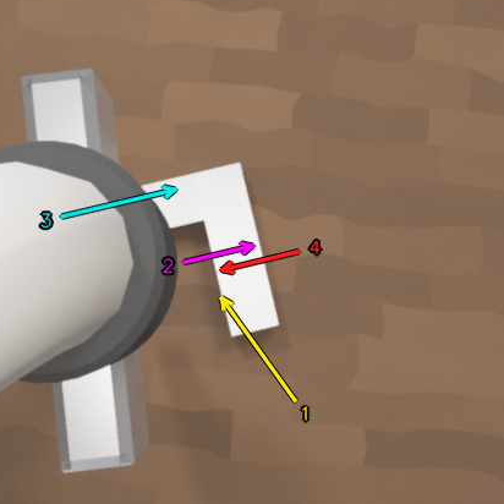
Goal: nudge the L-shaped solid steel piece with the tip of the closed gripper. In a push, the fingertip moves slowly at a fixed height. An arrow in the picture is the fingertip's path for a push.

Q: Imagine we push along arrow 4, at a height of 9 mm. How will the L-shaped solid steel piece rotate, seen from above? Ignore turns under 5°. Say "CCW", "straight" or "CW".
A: CW
